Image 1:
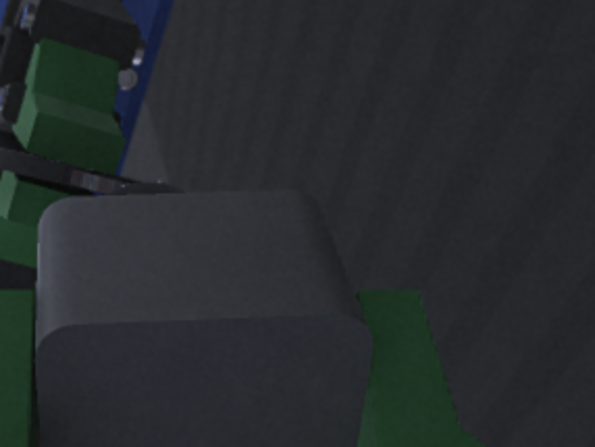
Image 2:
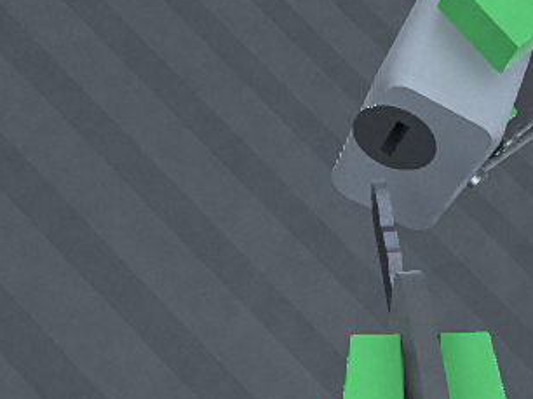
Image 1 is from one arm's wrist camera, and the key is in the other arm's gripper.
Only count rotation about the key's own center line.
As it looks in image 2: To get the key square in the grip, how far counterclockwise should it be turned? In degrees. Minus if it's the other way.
2
